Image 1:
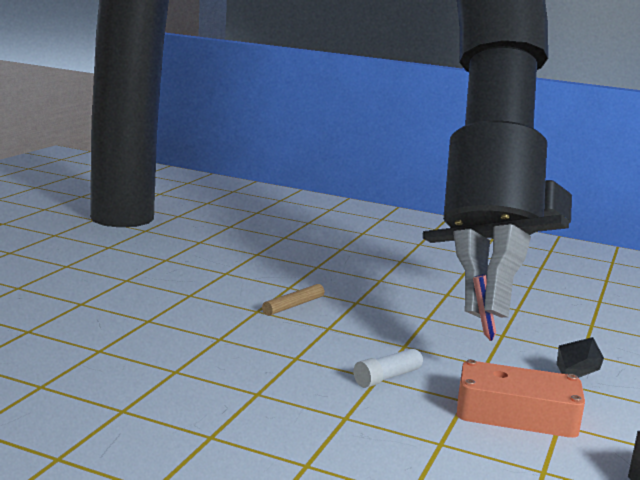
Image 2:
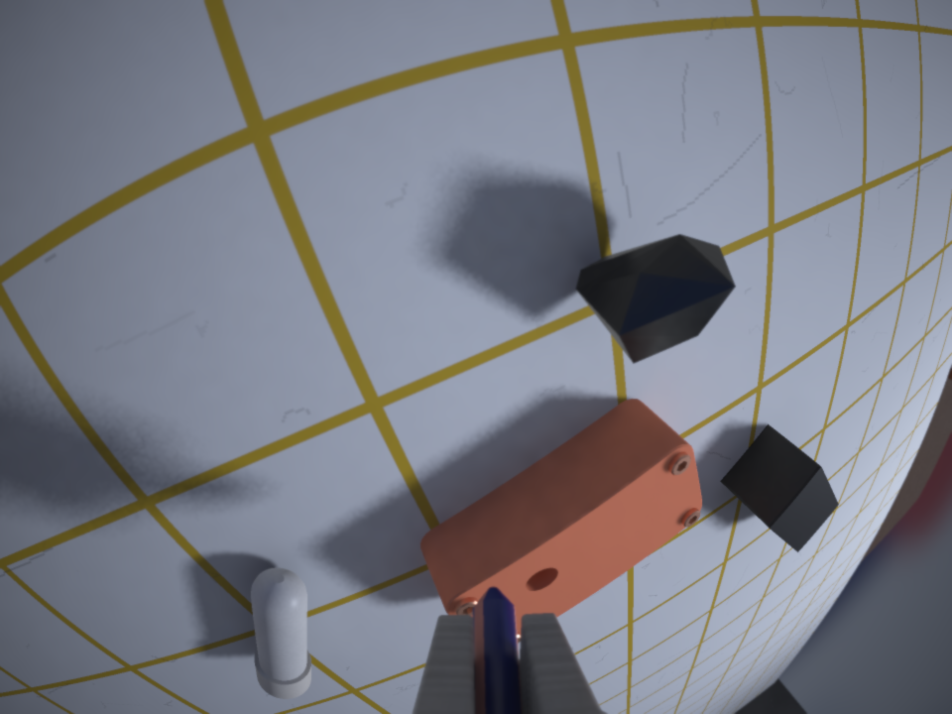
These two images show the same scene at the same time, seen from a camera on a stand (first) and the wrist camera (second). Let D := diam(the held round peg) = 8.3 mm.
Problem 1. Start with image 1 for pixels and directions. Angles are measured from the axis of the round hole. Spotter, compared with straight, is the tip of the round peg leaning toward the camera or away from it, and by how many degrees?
Toward the camera, 8°
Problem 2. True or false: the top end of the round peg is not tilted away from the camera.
False
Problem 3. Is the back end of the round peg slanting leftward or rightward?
It slants leftward.
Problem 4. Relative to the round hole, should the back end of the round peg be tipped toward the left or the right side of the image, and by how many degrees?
Toward the right side, 18 degrees
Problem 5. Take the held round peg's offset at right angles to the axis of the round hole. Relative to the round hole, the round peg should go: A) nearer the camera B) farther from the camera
A
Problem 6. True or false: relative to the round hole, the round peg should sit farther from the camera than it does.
False
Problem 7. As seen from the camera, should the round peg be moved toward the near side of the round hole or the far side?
near
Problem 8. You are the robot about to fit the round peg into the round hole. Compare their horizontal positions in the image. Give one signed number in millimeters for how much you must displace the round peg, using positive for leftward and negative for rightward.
-8.7 mm
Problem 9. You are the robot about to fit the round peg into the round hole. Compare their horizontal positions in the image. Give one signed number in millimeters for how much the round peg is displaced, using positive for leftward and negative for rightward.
+8.7 mm
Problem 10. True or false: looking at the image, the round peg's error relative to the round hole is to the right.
False
